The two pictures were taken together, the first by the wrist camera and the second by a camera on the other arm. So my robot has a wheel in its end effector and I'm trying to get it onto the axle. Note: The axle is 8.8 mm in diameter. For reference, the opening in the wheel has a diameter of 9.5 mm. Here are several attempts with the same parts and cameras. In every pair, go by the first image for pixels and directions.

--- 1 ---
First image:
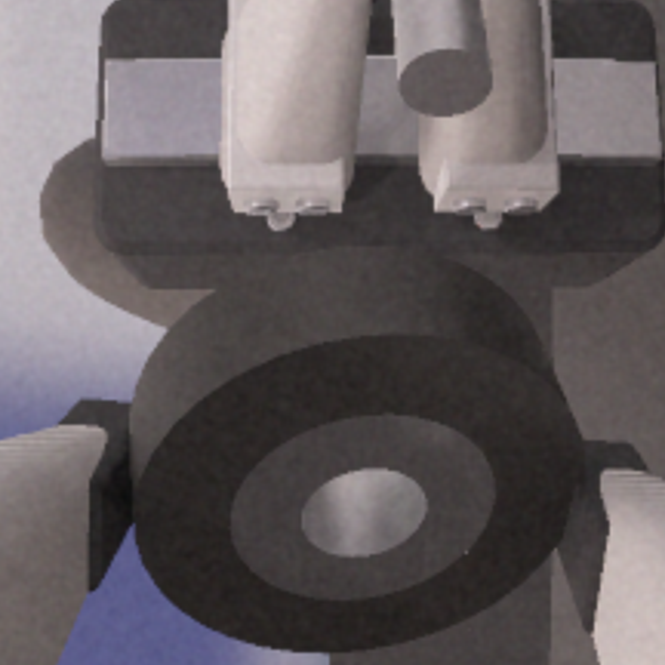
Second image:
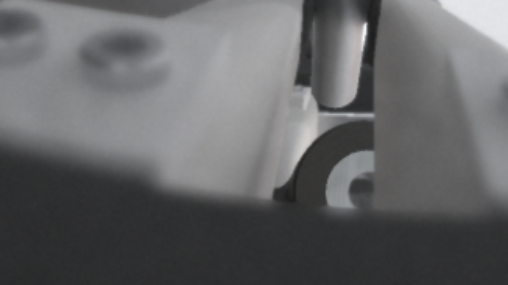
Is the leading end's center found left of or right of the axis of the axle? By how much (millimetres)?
left, 10.8 mm
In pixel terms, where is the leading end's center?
(341, 415)
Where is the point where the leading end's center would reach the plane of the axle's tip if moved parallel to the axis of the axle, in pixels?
(335, 142)

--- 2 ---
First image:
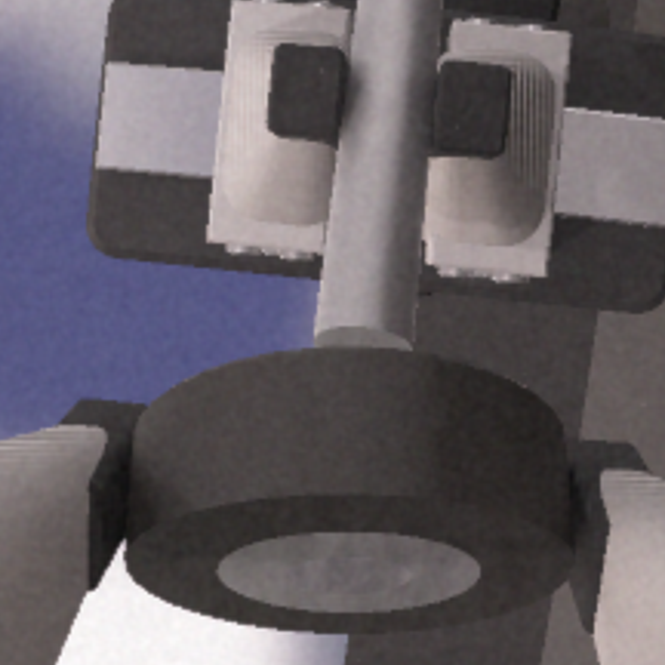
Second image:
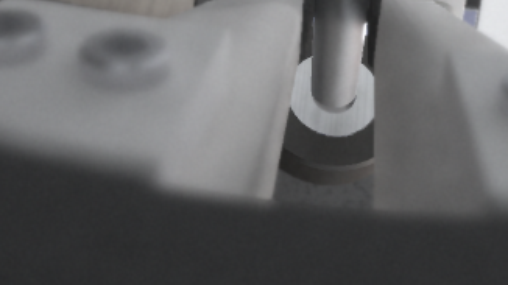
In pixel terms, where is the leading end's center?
(349, 443)
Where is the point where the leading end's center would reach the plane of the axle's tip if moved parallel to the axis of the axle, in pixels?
(363, 319)

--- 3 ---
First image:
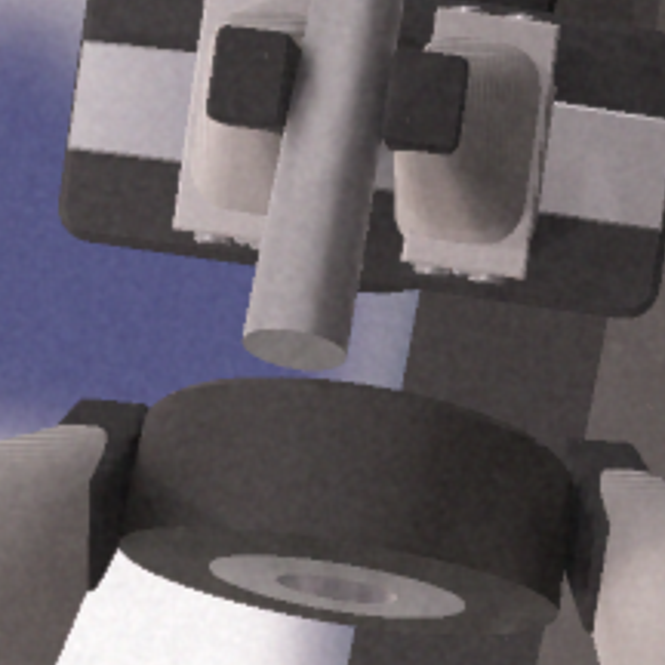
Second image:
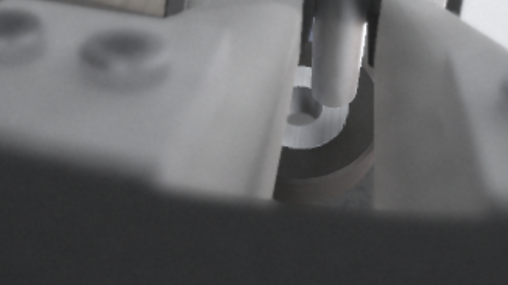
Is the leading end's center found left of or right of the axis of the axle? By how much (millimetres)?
right, 6.5 mm
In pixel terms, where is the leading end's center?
(358, 454)
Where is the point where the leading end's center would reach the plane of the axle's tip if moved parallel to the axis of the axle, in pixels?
(372, 361)

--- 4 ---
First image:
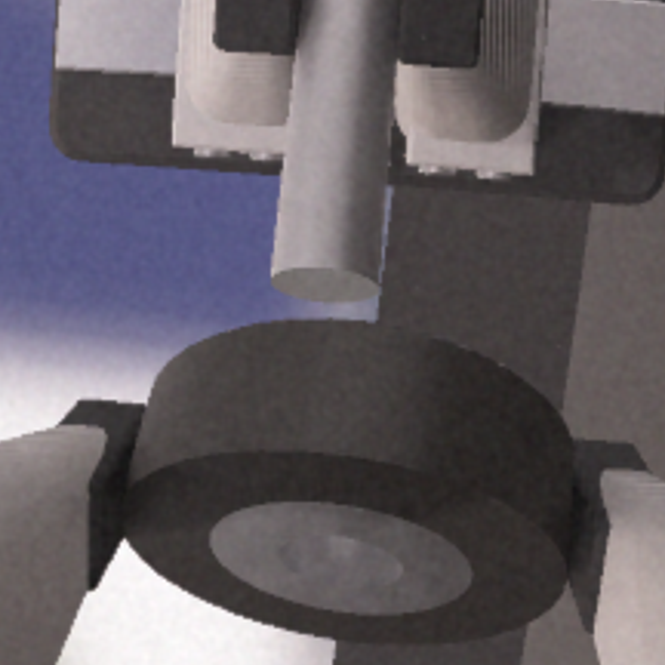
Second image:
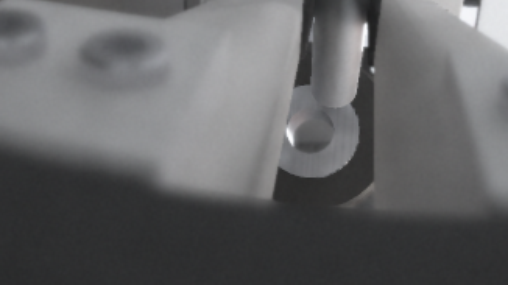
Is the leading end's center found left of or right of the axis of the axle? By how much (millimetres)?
right, 3.9 mm
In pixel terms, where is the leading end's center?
(360, 437)
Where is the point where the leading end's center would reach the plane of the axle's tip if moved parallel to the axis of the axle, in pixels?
(371, 303)

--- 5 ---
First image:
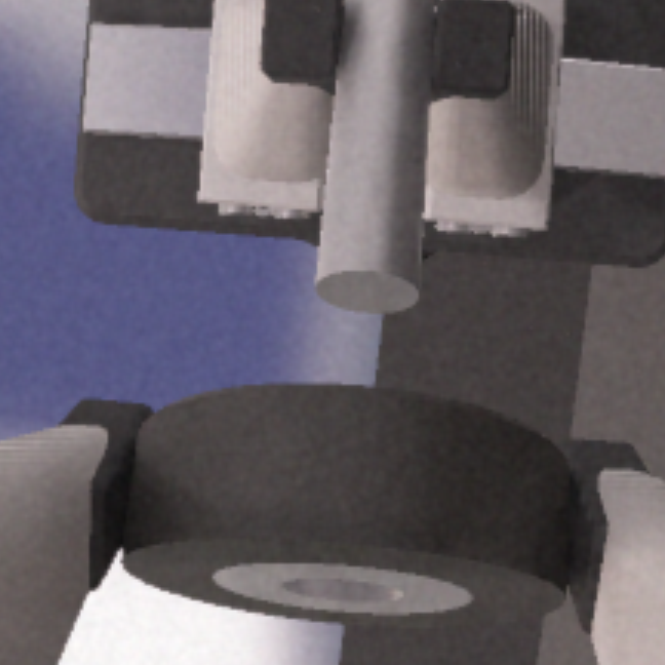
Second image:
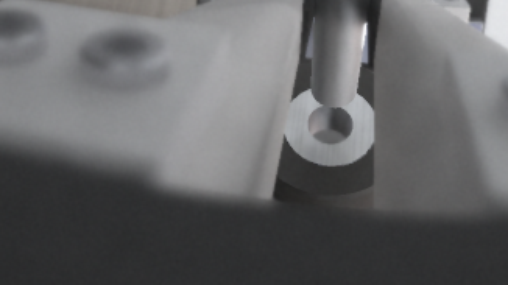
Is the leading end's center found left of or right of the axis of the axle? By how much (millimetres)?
0.0 mm
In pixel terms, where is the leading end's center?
(353, 454)
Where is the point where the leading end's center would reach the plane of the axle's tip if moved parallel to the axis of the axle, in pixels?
(366, 292)
